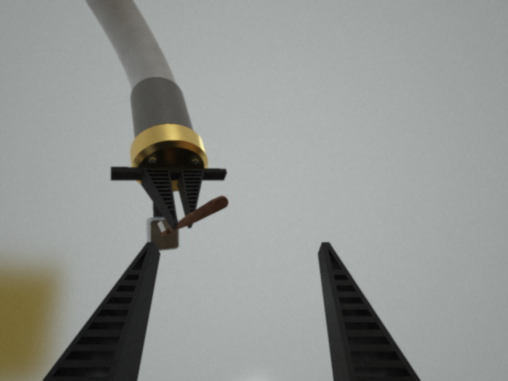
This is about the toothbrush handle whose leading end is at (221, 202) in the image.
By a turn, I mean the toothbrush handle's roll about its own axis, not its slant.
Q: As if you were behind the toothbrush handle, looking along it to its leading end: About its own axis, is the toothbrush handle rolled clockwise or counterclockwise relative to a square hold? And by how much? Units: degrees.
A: 21° clockwise
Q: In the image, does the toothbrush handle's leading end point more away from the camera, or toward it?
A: toward
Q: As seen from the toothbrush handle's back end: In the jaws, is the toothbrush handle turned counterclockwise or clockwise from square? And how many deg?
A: 21° clockwise
